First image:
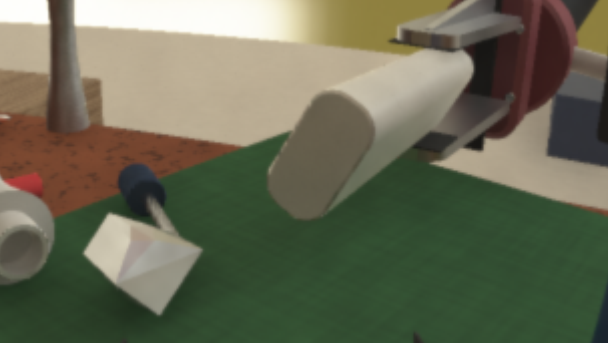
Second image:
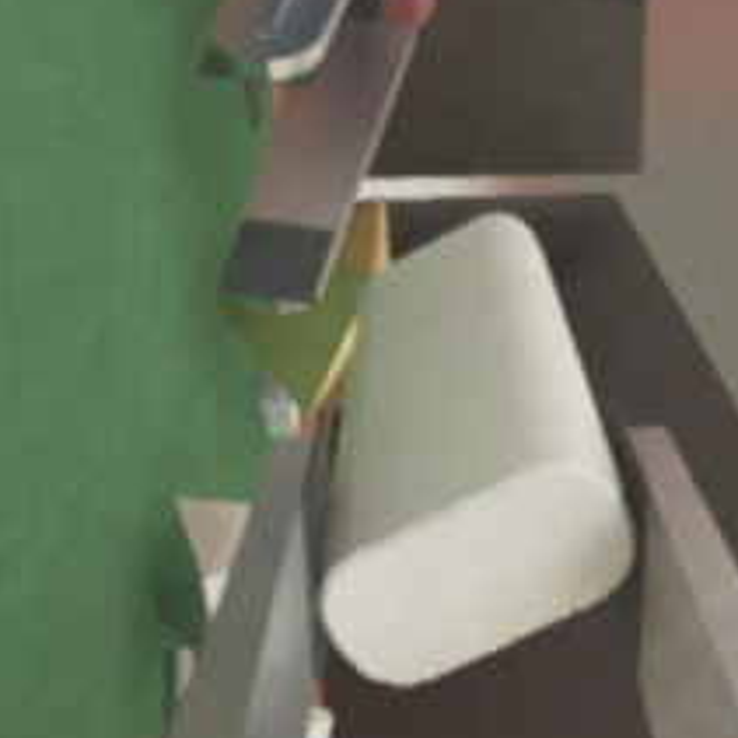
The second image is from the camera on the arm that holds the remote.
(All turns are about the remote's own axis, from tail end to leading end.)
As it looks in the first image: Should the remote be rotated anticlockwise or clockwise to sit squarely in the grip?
Anticlockwise
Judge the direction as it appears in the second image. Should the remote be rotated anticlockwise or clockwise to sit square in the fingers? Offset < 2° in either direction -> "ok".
Clockwise
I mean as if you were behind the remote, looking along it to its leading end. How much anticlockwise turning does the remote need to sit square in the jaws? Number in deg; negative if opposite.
-27
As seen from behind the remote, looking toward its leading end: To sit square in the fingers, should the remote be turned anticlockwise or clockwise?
Clockwise
